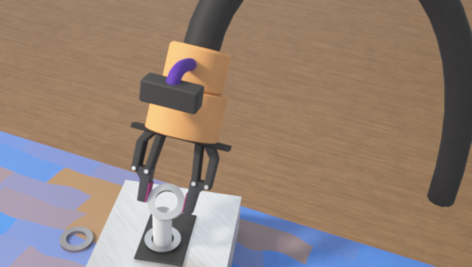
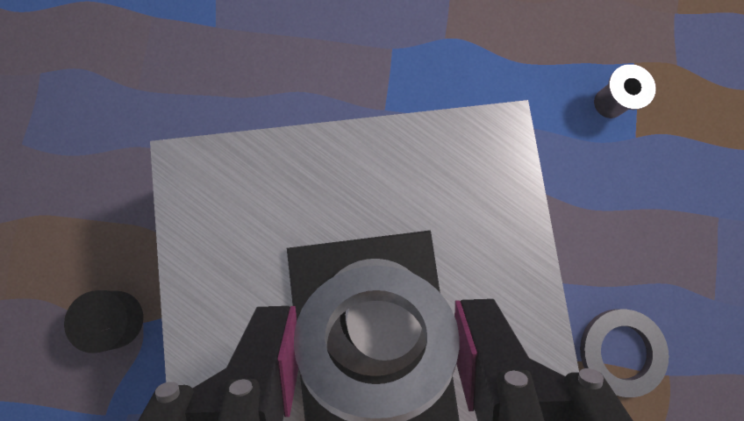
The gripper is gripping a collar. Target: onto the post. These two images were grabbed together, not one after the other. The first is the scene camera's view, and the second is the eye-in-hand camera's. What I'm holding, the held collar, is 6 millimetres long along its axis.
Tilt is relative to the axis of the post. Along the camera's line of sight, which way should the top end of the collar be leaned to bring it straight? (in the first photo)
Away from the camera
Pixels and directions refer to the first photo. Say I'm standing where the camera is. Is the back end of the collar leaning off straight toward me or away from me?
Toward
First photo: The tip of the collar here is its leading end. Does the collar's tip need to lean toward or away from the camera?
It needs to lean toward the camera.
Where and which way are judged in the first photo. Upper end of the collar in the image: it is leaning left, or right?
left
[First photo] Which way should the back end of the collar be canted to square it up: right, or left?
It should be canted right.
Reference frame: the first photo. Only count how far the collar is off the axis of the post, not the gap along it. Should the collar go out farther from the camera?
No
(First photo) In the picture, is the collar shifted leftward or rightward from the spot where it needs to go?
It's shifted rightward.
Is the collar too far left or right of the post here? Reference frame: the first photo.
right
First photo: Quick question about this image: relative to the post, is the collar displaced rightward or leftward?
It's displaced rightward.
